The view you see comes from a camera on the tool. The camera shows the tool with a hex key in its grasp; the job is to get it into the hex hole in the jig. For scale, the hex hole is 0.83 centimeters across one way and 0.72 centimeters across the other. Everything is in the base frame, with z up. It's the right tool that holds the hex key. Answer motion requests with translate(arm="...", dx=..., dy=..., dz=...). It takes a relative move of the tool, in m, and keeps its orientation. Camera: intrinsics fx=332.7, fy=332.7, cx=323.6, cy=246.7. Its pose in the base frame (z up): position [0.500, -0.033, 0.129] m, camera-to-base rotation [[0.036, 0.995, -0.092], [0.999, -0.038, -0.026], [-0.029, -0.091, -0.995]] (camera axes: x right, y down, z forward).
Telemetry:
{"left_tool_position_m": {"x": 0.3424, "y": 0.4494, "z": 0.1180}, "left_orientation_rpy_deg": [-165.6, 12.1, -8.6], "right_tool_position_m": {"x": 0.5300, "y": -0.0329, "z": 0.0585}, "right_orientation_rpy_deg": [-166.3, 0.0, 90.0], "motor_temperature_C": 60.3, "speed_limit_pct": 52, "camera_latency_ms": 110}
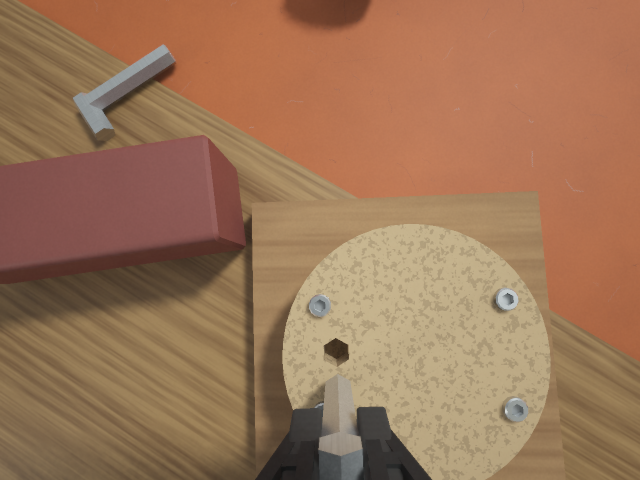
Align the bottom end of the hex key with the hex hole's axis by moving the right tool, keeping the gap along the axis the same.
translate(arm="right", dx=-0.0091, dy=-0.0001, dz=0.0000)
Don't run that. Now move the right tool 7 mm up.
translate(arm="right", dx=0.0000, dy=0.0000, dz=0.0070)
